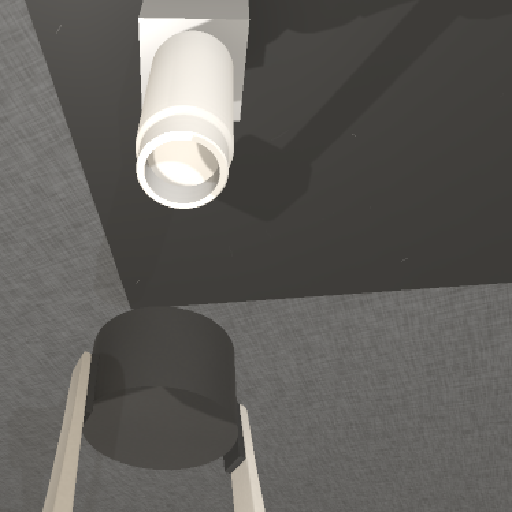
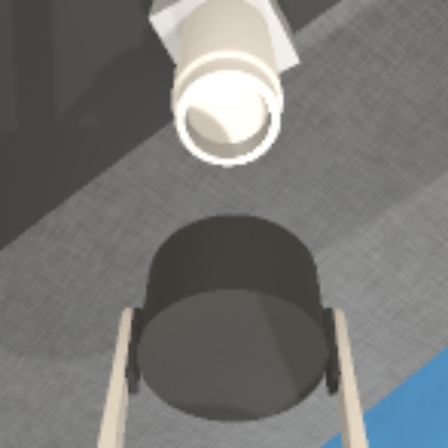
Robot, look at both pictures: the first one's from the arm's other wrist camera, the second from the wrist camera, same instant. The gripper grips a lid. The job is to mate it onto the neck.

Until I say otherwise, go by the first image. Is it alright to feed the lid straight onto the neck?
Yes. It's lined up and straight, so slide it straight on.
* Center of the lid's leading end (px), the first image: [163, 353]
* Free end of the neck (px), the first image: [181, 173]
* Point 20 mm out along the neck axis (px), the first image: [178, 208]
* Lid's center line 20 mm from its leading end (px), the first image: [159, 420]
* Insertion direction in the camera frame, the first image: [0.09, -0.72, 0.68]
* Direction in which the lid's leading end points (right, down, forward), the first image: [0.06, -0.72, 0.70]
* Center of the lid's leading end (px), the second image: [233, 283]
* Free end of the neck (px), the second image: [228, 120]
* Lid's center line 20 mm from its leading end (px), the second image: [232, 350]
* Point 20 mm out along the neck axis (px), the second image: [229, 150]
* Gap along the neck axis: 80.8 mm
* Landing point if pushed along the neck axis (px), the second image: [228, 120]
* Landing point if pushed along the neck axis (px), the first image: [182, 173]
